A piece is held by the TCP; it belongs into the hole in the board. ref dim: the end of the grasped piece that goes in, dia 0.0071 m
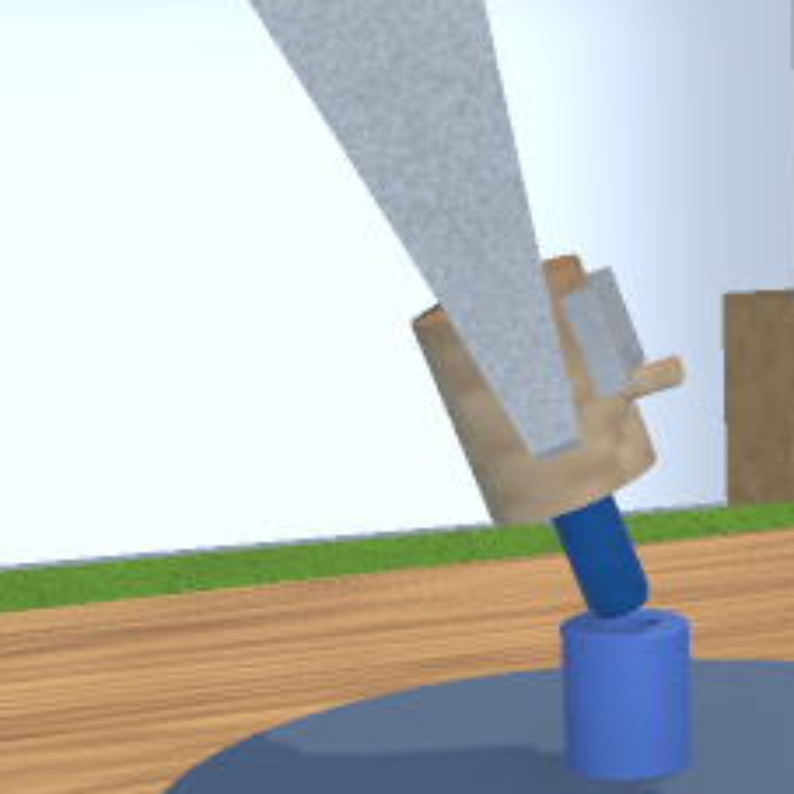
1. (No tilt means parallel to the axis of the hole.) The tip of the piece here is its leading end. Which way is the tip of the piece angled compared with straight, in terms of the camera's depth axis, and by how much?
Away from the camera, 6°

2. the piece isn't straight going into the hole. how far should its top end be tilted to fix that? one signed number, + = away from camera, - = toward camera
+6°

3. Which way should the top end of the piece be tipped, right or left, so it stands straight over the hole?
It should be tipped right.
